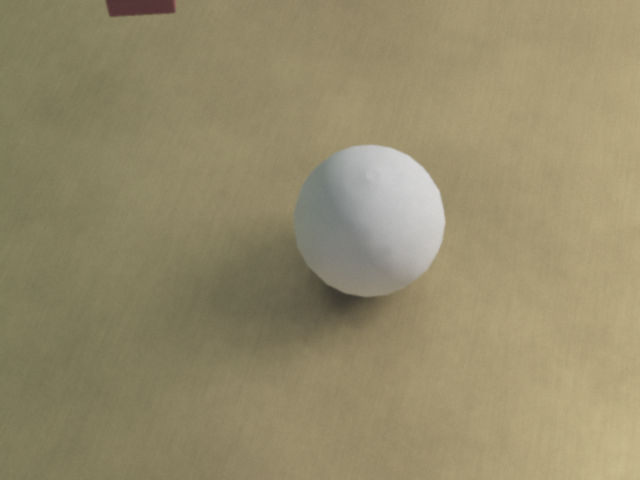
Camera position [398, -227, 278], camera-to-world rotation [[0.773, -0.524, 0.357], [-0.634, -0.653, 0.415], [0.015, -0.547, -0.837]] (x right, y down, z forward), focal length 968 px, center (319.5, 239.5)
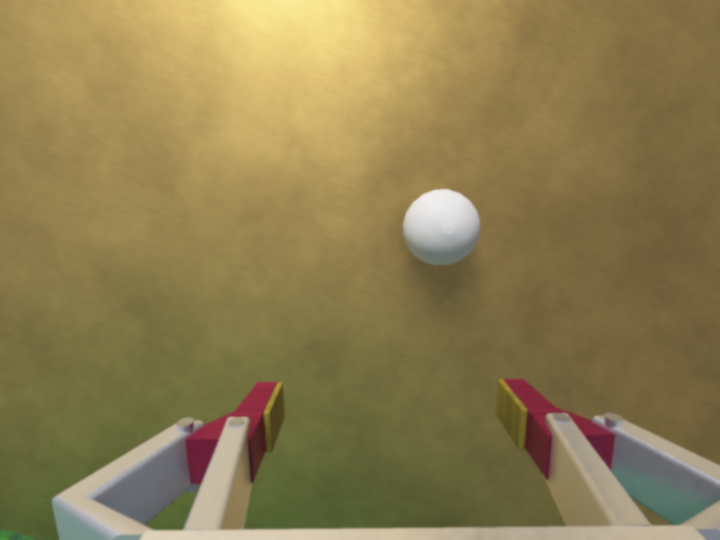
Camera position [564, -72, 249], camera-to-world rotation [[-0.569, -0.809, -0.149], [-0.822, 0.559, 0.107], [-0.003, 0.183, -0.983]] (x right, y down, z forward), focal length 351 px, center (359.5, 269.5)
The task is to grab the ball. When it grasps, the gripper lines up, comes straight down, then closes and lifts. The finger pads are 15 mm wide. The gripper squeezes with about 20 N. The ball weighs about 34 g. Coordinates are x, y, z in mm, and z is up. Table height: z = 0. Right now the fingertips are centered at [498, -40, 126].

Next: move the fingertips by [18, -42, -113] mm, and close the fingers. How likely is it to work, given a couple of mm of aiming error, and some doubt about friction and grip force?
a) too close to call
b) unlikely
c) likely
b

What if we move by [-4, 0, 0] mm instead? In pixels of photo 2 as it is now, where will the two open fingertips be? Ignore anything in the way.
[291, 408] and [502, 405]

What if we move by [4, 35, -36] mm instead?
[238, 391] and [403, 389]

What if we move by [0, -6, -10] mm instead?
[301, 378] and [500, 375]

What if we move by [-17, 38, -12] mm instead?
[243, 461] and [430, 459]

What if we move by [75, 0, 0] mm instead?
[155, 238] and [387, 235]

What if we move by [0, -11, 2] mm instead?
[305, 387] and [523, 385]

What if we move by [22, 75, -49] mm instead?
[167, 391] and [319, 389]

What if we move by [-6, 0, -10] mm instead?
[298, 396] and [494, 394]
